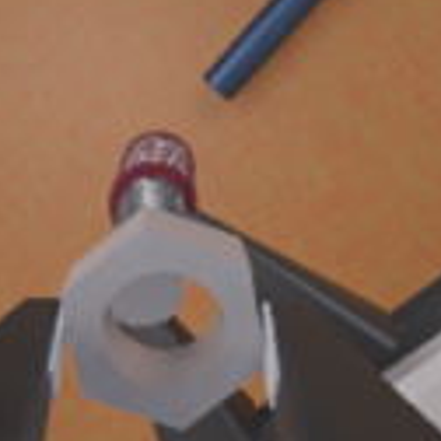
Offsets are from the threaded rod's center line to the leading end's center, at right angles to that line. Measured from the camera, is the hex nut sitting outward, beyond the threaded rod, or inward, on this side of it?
Inward
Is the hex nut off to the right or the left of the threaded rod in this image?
The right
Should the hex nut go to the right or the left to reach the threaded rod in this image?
The left
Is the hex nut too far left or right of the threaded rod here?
right
